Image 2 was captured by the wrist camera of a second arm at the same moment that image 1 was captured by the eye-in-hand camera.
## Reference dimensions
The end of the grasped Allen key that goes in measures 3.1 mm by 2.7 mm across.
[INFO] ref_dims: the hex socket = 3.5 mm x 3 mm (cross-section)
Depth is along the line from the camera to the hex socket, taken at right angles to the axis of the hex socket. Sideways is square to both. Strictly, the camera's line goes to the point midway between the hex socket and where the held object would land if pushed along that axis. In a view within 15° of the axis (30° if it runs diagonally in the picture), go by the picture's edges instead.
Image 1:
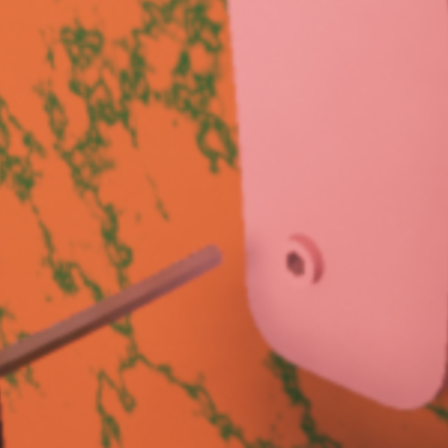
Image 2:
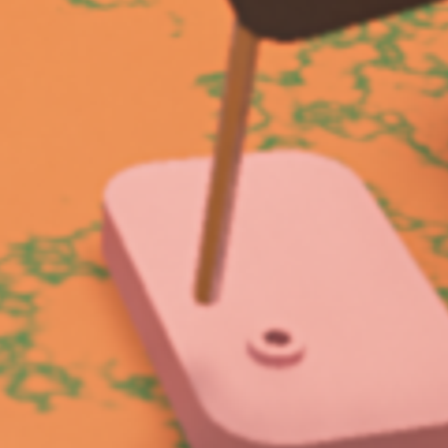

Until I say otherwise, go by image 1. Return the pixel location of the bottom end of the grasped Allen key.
[215, 253]

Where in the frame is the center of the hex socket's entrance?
[294, 264]

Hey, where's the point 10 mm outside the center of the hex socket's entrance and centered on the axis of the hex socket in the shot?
[234, 295]

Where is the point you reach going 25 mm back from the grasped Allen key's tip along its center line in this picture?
[49, 340]

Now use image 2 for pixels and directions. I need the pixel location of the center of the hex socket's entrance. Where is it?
[277, 337]

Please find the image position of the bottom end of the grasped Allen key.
[205, 299]

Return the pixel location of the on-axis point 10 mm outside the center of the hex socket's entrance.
[286, 260]

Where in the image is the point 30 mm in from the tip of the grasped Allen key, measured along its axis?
[242, 59]

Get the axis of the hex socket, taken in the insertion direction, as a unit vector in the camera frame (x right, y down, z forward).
[-0.14, 0.89, 0.44]

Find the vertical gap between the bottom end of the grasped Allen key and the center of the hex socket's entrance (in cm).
0.5 cm

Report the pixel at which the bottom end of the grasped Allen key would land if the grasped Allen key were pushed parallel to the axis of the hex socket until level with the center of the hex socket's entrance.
[200, 340]

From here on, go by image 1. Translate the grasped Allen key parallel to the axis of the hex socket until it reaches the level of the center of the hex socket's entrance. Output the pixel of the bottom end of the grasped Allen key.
[247, 239]

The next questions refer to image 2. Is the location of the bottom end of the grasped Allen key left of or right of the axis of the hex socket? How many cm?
left, 0.8 cm

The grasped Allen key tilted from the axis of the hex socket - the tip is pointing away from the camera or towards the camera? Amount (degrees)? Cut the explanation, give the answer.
away, 2°

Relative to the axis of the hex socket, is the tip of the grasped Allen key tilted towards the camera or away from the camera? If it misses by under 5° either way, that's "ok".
ok

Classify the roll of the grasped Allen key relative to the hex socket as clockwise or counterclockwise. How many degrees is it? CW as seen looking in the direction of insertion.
Hard to tell from this view: probably between 19° clockwise and 16° counterclockwise. I'd look again from closer, or from another side.

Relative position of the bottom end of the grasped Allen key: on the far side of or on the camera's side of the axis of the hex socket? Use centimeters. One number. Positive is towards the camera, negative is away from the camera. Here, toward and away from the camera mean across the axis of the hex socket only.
+0.2

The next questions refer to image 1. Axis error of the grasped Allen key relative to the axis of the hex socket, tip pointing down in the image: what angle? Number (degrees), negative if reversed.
-3

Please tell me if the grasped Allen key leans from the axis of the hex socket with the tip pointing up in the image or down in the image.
up
